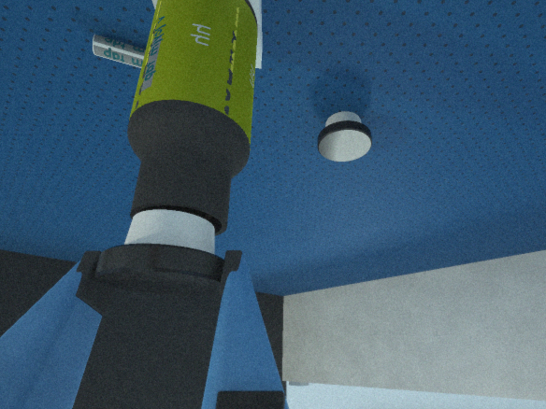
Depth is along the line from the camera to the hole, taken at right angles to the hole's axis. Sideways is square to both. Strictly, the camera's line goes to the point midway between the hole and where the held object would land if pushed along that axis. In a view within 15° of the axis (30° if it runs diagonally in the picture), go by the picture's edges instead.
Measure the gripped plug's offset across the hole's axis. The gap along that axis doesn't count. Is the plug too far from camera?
No
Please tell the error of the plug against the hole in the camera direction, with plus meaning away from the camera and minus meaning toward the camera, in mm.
-2.3 mm
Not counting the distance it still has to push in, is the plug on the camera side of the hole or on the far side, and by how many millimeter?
On the camera side, 2.3 mm.
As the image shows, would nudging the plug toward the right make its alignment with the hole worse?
No
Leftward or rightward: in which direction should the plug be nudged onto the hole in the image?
Rightward
